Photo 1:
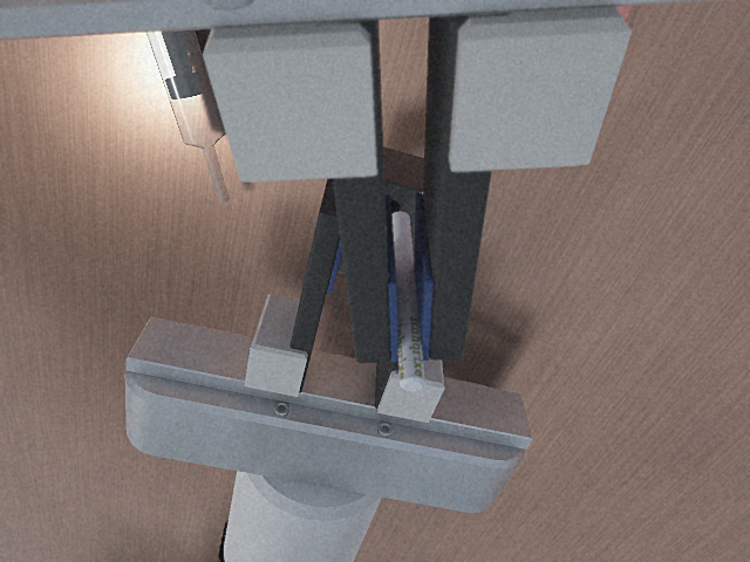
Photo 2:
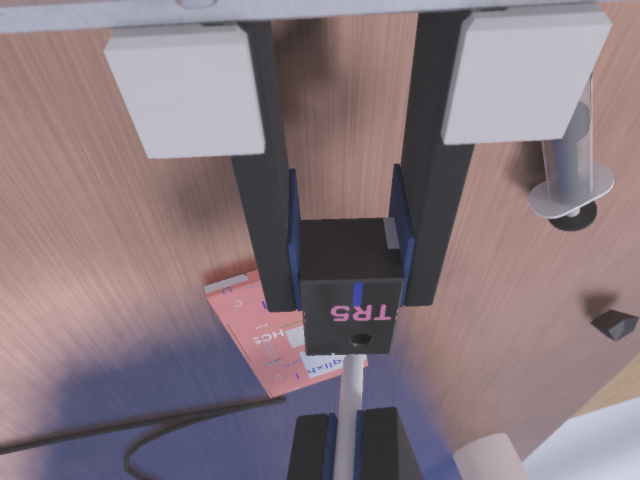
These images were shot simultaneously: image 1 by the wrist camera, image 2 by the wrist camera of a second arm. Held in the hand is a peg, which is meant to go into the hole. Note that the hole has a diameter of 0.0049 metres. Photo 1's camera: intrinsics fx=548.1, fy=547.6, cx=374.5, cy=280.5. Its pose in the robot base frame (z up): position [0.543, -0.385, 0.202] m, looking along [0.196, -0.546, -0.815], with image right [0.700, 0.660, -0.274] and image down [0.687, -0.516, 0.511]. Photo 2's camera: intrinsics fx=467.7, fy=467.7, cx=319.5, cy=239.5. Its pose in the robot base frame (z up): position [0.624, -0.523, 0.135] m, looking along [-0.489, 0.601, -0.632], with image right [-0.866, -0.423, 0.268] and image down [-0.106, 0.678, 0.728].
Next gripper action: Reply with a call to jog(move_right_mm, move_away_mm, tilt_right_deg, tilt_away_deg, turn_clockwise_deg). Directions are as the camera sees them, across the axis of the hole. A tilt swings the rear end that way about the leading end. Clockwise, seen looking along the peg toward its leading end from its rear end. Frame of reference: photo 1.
jog(-2.3, 0.5, -4, -12, 0)
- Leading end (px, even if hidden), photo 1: x=399, y=217
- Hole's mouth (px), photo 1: x=390, y=209
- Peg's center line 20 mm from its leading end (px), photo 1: x=404, y=283
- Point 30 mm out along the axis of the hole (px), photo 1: x=386, y=287
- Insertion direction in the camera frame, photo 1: [0.05, -0.61, 0.79]
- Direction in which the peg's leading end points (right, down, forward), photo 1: [-0.03, -0.77, 0.64]
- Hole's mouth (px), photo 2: x=361, y=340
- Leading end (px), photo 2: x=353, y=358
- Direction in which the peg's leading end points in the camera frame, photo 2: [0.11, -0.59, 0.80]
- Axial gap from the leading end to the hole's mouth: 4 mm
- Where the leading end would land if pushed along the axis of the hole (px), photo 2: x=352, y=343
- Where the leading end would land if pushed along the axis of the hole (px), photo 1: x=399, y=208
